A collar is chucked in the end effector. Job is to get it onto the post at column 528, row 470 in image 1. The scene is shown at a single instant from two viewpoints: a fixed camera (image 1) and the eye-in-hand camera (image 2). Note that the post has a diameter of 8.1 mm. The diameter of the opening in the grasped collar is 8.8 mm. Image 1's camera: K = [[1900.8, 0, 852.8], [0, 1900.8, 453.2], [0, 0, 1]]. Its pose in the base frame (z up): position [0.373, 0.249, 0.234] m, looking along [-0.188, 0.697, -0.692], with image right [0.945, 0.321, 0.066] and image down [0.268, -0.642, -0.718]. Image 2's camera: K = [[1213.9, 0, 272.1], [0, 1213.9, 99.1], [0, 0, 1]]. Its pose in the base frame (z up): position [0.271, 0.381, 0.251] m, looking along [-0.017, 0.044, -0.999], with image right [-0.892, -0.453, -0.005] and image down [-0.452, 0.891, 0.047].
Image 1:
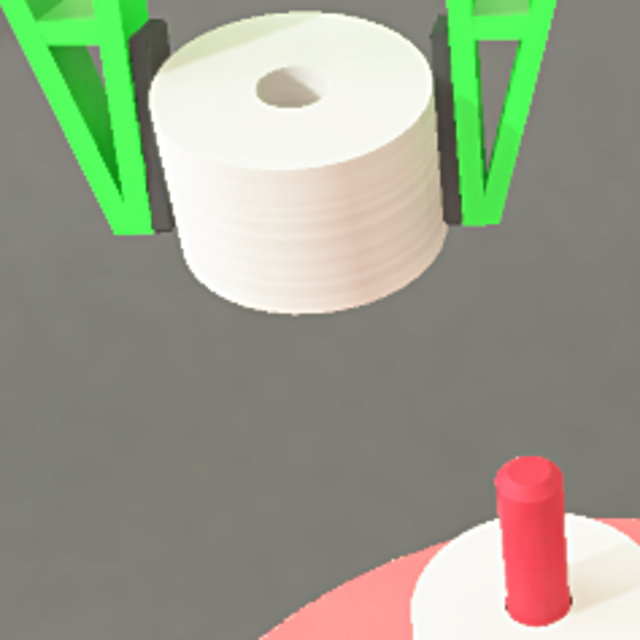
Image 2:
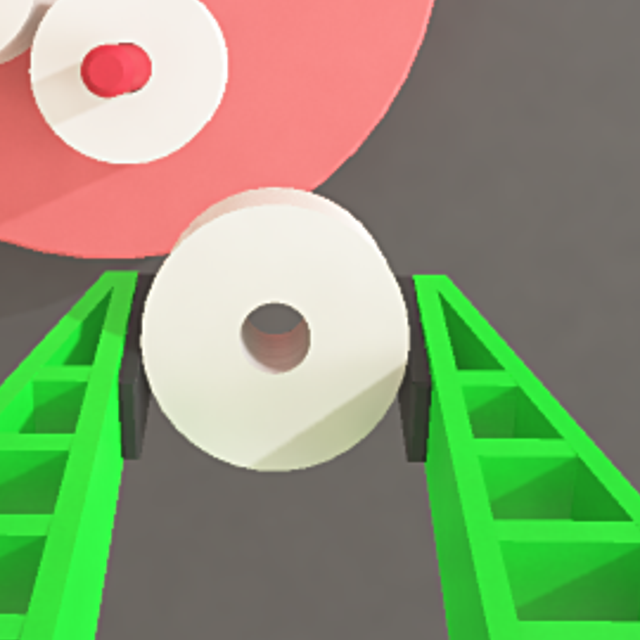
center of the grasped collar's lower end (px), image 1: [316, 231]
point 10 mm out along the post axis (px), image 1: [524, 410]
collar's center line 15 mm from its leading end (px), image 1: [300, 134]
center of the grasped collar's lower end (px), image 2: [275, 303]
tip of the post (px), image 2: [106, 71]
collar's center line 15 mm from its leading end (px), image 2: [275, 326]
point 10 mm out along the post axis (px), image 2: [96, 73]
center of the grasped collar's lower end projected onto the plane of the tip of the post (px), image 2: [275, 284]
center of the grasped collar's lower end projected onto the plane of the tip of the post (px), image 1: [329, 310]

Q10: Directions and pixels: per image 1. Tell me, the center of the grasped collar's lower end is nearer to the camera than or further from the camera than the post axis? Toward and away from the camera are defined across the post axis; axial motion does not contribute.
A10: further

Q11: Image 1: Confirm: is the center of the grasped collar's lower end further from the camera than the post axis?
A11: yes

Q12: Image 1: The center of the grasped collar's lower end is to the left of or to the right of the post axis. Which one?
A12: left

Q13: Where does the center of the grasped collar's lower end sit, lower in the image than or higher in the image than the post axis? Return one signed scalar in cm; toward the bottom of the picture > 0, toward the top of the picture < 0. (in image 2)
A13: 3.21
